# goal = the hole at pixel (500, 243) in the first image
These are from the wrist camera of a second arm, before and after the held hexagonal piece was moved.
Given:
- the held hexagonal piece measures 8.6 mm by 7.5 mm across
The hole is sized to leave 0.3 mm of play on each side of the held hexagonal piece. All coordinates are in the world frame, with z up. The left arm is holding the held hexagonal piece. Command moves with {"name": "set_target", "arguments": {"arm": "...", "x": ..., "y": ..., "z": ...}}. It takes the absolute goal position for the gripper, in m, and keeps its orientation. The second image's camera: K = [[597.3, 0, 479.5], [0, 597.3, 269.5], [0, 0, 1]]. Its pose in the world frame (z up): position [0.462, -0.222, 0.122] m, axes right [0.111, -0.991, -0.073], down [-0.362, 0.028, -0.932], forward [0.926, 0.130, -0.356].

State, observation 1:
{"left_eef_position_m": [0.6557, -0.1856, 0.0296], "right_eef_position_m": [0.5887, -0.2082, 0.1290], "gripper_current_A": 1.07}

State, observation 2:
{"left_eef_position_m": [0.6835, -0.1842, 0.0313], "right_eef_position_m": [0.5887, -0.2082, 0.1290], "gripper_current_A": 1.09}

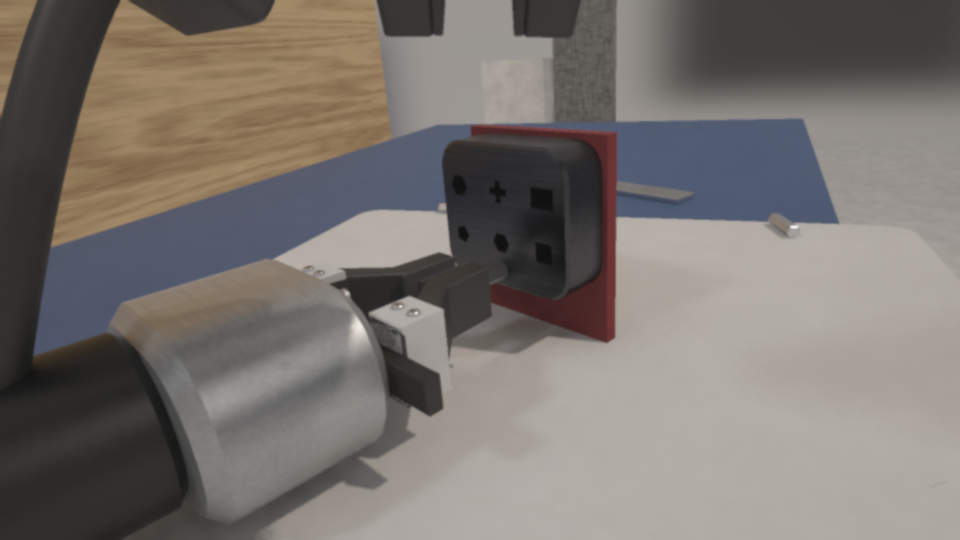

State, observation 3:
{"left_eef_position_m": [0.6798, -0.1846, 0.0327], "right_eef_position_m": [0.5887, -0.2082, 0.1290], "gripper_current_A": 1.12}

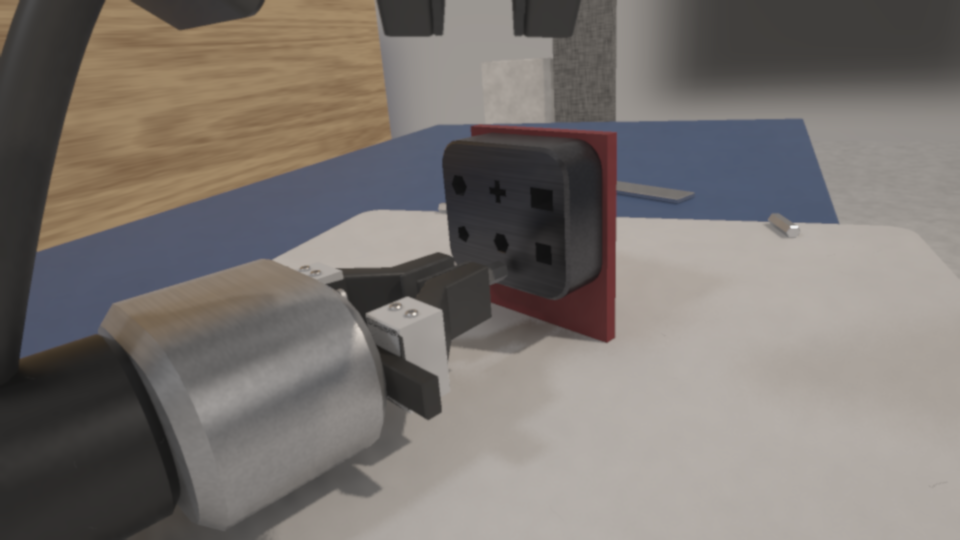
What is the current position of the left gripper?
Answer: [0.6798, -0.1846, 0.0327]
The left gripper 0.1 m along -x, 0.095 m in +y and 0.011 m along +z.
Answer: {"name": "set_target", "arguments": {"arm": "left", "x": 0.5798, "y": -0.0896, "z": 0.0437}}
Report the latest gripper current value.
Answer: 1.12 A
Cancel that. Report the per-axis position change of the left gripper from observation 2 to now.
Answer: [-0.0037, -0.0004, 0.0014]
